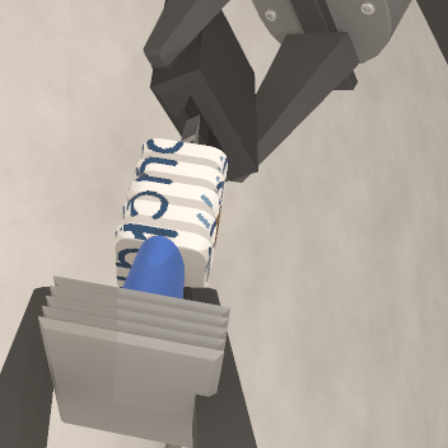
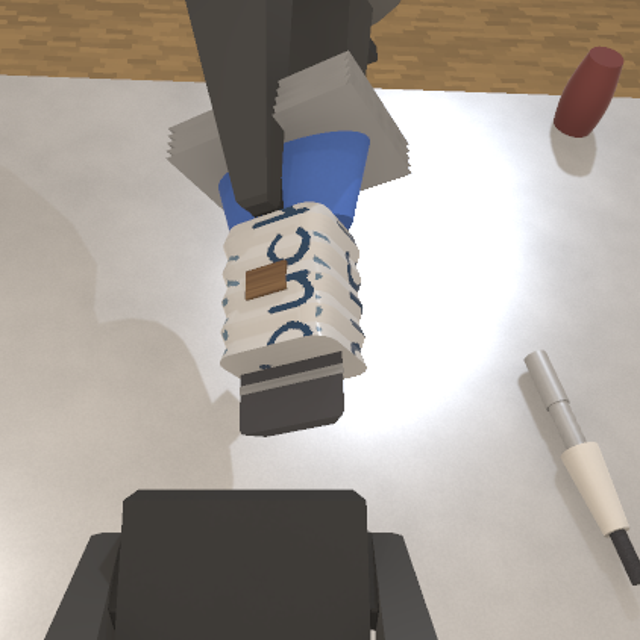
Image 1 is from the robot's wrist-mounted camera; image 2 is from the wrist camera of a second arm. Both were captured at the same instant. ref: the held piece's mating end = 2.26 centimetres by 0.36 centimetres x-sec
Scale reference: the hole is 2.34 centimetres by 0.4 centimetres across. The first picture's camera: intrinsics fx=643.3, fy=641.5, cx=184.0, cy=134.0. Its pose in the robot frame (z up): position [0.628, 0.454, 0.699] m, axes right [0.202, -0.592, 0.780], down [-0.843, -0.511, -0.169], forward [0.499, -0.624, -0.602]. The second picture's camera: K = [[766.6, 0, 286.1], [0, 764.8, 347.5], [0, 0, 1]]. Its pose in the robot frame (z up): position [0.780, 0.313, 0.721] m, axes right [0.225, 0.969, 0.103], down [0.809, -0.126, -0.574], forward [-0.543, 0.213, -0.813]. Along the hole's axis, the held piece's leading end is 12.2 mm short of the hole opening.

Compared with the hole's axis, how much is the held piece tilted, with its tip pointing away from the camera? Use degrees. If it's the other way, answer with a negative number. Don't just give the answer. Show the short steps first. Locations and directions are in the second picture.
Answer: Tip at (295,428)
50 mm back along its center line: (291,209)
If it were straight, that would be at (294,192)
The difference has a component of 14.9 px further from the camera
At about 2.27 px/mm, that's 14.9 / 2.27 = 6.6 mm
Its back end leans asin(6.6 / 50) = 8° that way, so its tip points nearer to the camera
So: -8

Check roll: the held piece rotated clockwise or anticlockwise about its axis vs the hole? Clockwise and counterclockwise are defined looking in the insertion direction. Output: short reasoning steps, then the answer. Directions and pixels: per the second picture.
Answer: Across its tip, its midline runs from (249,437) to (343,418)
Matched to the hole, that would run from (240,428) to (349,427)
So it's rolled about 30° clockwise
So: clockwise
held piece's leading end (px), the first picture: (191,142)
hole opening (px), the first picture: (202,126)
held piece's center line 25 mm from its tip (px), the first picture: (174,212)
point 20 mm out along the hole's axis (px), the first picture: (198,173)
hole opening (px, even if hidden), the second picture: (268,493)
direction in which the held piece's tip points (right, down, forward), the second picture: [0.01, 0.91, -0.42]
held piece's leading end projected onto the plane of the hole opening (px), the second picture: (295,493)
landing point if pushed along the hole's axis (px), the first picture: (193,114)

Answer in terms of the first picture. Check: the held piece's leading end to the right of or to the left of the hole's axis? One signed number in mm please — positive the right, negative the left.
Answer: -2.6

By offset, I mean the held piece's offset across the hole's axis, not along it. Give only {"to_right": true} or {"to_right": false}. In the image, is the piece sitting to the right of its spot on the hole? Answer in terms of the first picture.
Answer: {"to_right": false}

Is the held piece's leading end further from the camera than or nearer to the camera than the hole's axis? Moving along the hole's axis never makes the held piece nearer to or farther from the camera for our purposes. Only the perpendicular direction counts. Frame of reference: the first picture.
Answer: nearer

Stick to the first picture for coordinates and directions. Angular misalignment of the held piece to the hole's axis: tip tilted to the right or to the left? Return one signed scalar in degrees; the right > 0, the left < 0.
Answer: 6

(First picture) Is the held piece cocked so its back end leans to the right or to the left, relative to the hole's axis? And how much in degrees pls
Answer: left, 6 degrees
